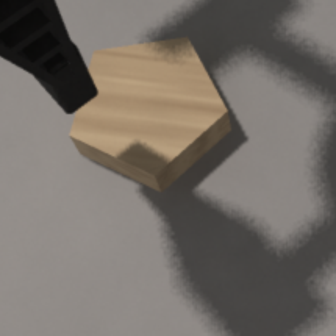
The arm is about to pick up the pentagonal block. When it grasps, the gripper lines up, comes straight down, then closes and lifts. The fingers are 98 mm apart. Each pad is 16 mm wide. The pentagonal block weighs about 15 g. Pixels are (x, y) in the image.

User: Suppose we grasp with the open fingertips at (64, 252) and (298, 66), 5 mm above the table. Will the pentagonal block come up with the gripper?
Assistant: Yes.
